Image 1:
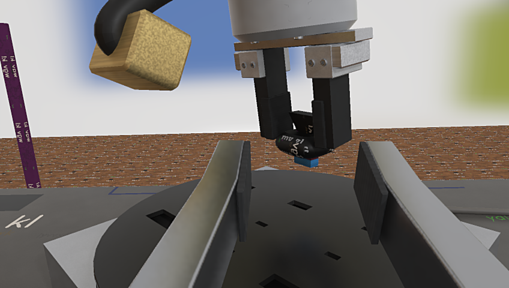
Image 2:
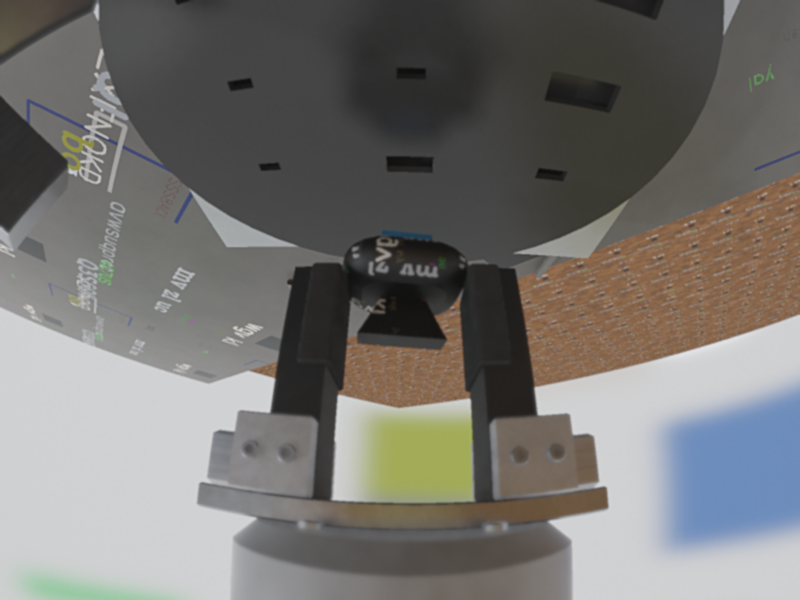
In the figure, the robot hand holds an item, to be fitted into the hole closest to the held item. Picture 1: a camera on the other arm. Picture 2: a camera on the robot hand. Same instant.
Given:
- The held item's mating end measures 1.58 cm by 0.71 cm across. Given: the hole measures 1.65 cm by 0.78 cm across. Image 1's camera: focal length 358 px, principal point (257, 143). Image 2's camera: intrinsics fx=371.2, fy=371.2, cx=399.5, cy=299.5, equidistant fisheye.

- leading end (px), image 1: (305, 164)
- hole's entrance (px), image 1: (299, 205)
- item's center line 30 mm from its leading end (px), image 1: (306, 120)
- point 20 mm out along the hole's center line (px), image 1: (299, 177)
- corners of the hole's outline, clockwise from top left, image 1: (286, 203), (294, 200), (312, 206), (305, 210)
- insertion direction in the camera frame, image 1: [0.03, 0.97, 0.25]
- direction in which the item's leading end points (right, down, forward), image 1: [0.02, 0.97, 0.25]
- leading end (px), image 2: (405, 238)
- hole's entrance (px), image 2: (410, 164)
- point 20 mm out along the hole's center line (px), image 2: (408, 207)
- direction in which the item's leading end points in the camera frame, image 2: [0.05, -0.90, 0.43]
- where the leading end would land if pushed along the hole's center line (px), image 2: (408, 176)
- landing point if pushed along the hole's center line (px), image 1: (305, 202)
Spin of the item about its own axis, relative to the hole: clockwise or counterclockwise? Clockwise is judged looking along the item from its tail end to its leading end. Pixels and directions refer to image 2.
clockwise
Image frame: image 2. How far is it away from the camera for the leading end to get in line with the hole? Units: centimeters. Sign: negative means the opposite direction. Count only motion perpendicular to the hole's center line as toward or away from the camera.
-0.61
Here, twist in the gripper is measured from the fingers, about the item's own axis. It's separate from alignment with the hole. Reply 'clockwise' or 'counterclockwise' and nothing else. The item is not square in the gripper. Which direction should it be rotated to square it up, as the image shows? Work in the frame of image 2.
counterclockwise
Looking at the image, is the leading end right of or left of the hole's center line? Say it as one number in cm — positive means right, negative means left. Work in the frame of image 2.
-0.04
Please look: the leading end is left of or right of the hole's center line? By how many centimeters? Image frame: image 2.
left, 0.04 cm
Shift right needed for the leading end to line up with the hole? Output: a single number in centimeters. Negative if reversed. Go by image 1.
-0.42
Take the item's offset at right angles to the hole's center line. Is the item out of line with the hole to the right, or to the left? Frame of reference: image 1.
right
